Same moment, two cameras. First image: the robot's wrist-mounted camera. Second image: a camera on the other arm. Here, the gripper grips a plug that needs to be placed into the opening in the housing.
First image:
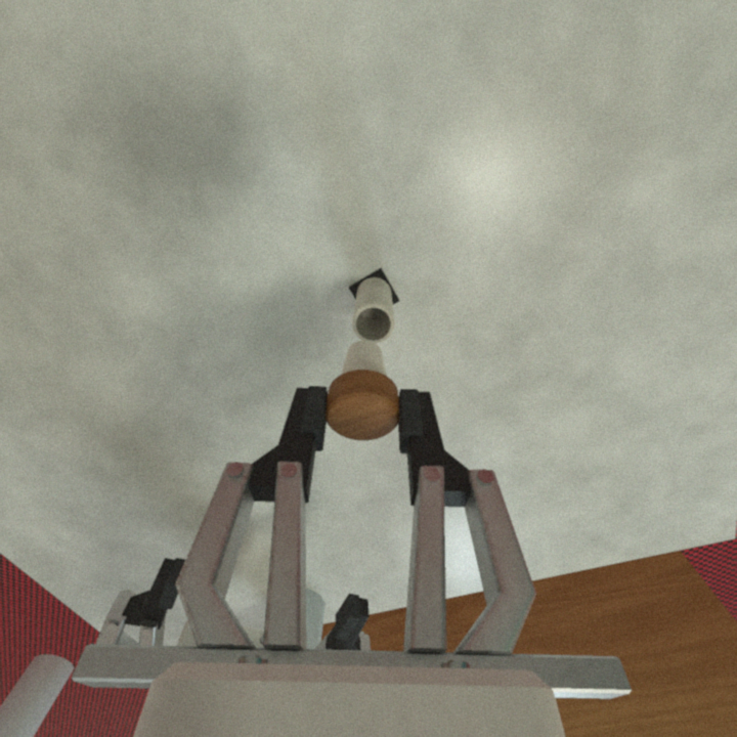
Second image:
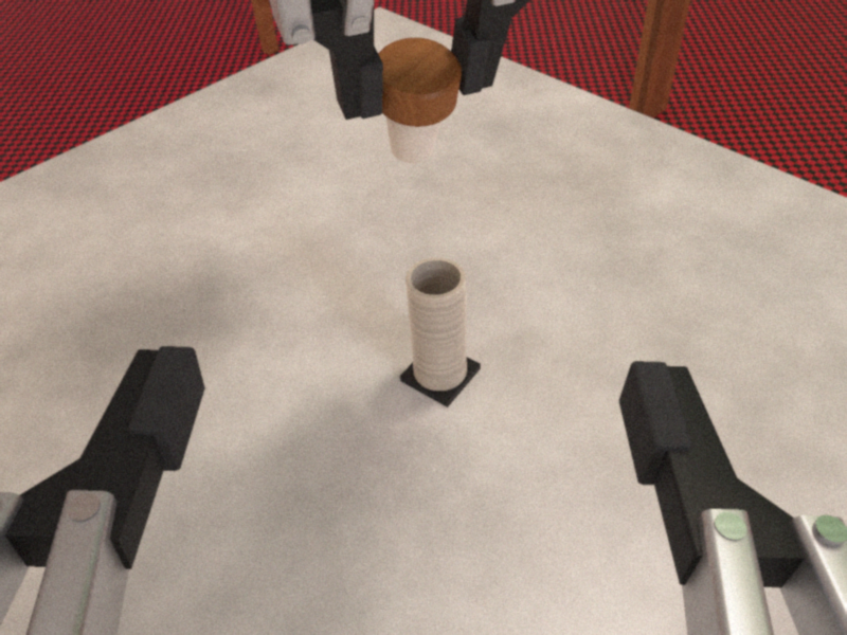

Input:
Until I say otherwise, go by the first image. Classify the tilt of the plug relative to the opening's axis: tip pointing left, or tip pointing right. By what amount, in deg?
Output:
left, 1.1°
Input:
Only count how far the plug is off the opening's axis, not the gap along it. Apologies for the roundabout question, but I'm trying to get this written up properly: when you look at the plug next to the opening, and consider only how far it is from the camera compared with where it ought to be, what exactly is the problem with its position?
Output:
It's too close to the camera
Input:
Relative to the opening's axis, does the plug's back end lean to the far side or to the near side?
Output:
far side
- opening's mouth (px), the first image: (373, 324)
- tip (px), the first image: (364, 353)
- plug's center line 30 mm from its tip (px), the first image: (362, 410)
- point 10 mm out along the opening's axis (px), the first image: (373, 331)
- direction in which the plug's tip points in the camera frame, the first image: [0.01, -0.69, 0.73]
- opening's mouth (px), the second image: (435, 277)
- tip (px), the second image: (411, 146)
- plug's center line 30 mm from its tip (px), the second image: (416, 76)
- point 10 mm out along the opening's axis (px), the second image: (434, 257)
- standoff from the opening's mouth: 54.1 mm
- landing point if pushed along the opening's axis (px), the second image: (420, 266)
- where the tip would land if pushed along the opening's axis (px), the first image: (367, 310)
